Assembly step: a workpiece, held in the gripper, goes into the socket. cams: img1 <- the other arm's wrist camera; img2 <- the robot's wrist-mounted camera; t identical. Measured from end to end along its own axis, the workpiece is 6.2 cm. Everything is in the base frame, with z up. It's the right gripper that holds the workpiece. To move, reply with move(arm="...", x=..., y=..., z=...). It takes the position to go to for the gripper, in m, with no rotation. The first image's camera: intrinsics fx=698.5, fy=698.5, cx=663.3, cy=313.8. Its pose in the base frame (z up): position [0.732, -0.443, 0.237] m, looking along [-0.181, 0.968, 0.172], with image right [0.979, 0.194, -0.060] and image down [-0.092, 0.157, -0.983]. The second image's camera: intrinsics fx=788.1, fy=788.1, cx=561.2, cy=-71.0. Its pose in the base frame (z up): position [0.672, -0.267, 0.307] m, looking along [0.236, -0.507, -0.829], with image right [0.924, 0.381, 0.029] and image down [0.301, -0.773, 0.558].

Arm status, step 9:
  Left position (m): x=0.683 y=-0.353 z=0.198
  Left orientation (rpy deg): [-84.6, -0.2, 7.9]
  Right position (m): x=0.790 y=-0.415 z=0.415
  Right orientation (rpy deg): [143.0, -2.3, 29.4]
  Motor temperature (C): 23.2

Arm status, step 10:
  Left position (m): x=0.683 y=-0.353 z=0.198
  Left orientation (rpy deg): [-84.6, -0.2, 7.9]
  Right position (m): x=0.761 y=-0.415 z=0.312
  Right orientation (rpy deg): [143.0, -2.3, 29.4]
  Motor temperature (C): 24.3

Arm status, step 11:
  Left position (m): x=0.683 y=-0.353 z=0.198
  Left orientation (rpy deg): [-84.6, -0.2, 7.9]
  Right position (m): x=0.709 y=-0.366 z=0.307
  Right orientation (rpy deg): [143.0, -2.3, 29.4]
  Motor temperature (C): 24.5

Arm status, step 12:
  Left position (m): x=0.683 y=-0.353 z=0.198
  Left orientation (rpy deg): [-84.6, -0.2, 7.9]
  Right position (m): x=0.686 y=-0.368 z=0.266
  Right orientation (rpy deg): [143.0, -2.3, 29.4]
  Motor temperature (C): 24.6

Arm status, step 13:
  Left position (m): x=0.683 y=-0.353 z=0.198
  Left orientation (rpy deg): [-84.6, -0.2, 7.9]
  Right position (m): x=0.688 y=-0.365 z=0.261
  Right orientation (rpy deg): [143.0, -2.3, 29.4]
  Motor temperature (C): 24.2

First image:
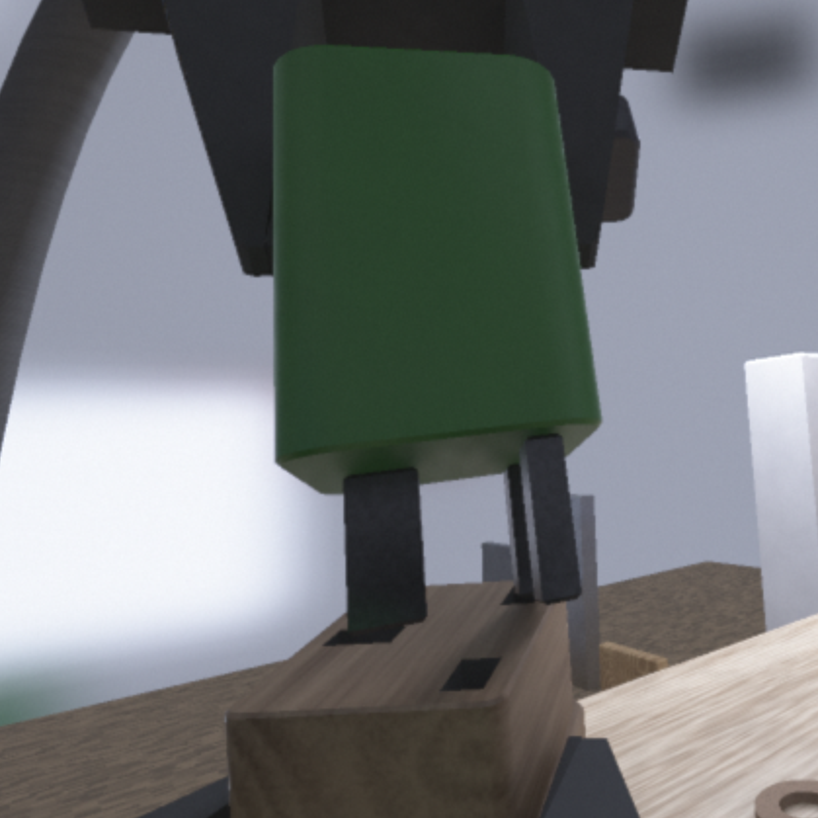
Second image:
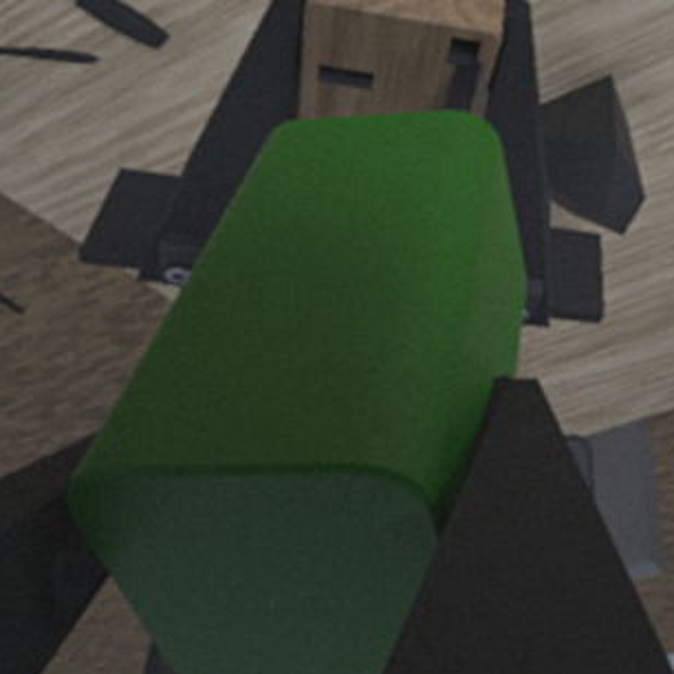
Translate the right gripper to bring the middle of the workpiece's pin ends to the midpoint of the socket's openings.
move(arm="right", x=0.680, y=-0.359, z=0.257)
